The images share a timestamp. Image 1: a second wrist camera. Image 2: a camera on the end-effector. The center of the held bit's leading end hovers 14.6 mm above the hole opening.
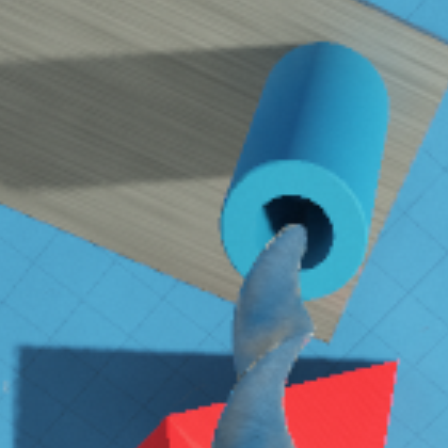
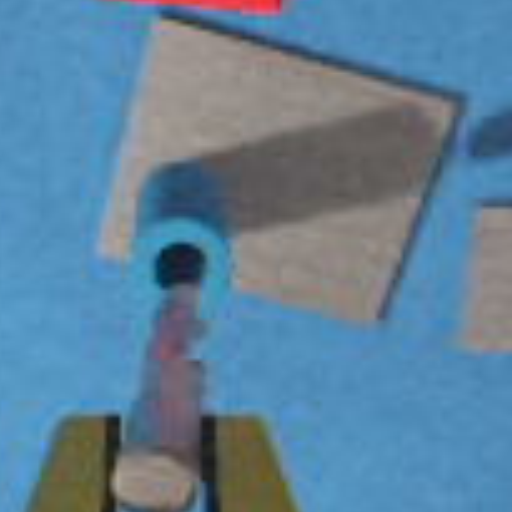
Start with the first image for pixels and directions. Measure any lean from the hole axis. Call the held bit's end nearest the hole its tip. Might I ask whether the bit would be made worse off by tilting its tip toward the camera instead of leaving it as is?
Yes
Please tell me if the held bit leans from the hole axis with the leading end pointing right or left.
Left
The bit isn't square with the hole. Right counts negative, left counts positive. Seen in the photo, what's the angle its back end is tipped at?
-4°
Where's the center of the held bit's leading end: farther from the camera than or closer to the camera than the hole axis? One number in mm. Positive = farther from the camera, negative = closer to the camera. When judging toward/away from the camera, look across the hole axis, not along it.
-3.5
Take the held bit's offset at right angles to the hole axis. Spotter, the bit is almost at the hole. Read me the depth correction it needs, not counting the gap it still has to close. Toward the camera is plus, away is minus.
-3.5 mm
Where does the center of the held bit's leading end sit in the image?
(283, 254)
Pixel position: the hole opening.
(293, 233)
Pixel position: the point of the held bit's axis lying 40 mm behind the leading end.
(259, 431)
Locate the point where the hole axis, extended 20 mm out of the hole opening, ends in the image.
(277, 294)
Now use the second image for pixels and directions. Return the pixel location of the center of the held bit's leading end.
(182, 307)
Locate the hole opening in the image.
(181, 269)
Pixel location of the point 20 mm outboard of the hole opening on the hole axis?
(182, 300)
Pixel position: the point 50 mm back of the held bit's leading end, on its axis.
(172, 376)
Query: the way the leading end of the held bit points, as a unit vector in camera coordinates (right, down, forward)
[0.05, -0.34, 0.94]
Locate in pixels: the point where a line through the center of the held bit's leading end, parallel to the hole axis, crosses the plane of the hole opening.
(181, 284)
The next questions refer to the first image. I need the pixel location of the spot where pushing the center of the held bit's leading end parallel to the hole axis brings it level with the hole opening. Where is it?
(295, 211)
